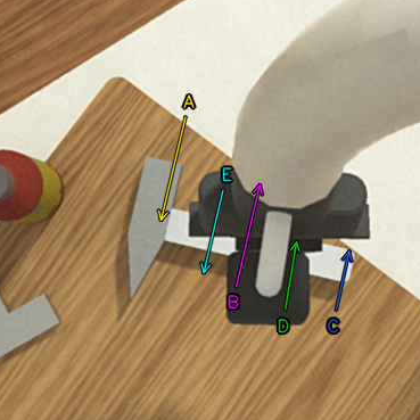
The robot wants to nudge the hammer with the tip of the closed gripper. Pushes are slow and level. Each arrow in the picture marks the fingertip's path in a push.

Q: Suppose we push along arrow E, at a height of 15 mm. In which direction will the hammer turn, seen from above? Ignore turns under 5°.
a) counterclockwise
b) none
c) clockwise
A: c

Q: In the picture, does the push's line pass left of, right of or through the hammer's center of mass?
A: Right of it

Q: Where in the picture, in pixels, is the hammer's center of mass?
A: (161, 218)

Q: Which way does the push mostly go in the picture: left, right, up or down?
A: down

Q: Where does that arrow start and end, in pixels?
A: From (223, 189) to (203, 272)
